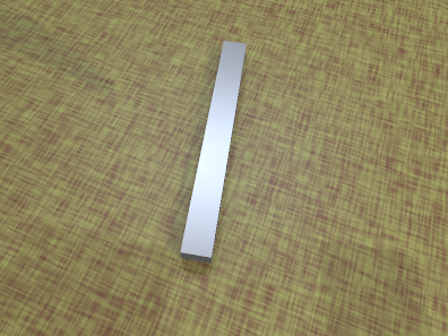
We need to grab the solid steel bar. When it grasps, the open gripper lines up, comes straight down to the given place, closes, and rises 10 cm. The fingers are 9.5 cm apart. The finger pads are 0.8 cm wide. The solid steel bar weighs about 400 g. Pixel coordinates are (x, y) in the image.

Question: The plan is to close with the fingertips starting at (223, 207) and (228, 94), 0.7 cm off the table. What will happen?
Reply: A finger hits the solid steel bar on the way in.
